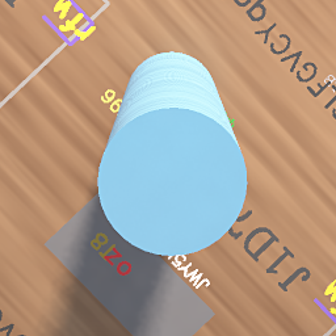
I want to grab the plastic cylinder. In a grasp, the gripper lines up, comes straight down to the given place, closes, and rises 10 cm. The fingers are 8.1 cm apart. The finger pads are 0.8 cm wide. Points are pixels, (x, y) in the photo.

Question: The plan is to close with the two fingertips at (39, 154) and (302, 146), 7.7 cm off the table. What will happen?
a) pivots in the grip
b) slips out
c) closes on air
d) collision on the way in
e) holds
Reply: e
